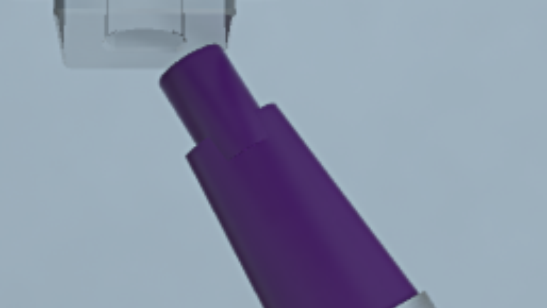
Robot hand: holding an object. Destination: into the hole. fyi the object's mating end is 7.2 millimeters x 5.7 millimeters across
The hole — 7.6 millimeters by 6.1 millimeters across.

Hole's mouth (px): [144, 43]
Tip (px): [188, 64]
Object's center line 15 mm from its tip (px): [270, 193]
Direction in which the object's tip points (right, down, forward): [-0.51, -0.83, 0.22]
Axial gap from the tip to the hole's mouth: 2 mm
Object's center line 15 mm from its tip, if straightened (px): [190, 214]
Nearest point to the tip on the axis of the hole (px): [144, 61]
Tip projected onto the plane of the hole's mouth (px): [188, 46]
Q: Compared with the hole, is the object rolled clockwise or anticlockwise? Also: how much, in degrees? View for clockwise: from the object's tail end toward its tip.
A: 2.7° anticlockwise
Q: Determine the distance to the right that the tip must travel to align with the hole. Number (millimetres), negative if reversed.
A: -4
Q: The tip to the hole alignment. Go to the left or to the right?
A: Left
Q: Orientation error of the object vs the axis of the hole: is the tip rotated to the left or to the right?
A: Left
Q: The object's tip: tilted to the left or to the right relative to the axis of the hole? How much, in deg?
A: 30.5° left
